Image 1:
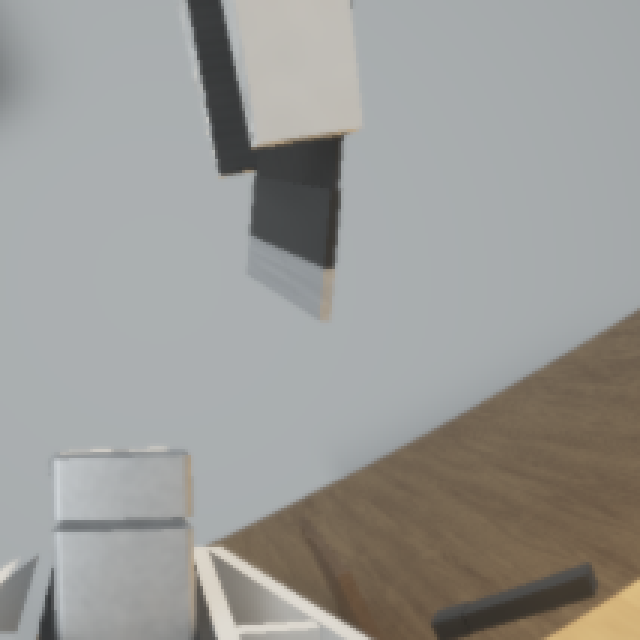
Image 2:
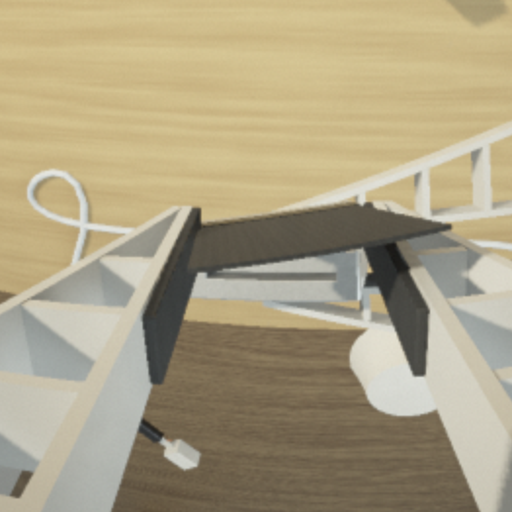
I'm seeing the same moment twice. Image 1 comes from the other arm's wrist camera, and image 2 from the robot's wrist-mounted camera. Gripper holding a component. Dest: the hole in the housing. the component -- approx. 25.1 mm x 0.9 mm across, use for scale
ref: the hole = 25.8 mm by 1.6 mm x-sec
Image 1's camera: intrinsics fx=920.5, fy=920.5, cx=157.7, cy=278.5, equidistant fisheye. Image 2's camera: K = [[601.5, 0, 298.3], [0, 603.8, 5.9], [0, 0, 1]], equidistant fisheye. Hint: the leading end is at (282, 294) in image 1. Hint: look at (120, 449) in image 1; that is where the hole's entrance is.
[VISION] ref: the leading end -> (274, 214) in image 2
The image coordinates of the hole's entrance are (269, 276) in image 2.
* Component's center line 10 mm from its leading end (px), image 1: (291, 182)
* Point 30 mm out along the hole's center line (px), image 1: (113, 136)
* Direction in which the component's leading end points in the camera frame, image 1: [-0.06, 0.99, 0.14]
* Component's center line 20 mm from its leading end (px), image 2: (288, 225)
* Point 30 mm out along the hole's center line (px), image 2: (223, 328)
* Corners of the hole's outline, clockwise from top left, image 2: (205, 271), (335, 272), (335, 280), (205, 278)
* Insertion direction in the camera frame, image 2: [0.18, 0.17, 0.97]
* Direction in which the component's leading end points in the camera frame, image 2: [-0.14, 0.26, 0.96]
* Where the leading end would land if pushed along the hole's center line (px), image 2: (289, 202)
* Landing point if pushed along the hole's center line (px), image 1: (289, 443)
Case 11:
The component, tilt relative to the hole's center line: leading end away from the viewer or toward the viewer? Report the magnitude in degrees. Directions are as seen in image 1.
18° away
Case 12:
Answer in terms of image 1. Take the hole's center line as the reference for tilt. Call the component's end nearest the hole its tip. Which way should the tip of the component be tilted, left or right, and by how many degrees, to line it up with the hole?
Right, 6 degrees
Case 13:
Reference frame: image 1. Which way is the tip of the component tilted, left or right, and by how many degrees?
Left, 6 degrees
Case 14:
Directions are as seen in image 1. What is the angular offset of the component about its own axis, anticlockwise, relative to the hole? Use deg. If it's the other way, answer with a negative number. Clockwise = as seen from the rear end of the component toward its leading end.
5
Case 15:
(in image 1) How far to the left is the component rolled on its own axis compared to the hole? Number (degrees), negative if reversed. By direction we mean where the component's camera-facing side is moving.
-5
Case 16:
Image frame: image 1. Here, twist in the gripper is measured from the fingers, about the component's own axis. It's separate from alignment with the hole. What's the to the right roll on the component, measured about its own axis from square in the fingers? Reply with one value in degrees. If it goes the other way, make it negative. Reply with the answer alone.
6
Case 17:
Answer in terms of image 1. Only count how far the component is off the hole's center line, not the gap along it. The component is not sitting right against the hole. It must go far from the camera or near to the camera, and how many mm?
Far from the camera, by 3.4 mm.
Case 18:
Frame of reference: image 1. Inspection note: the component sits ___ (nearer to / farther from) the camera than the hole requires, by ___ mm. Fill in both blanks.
Nearer to, 3.4 mm
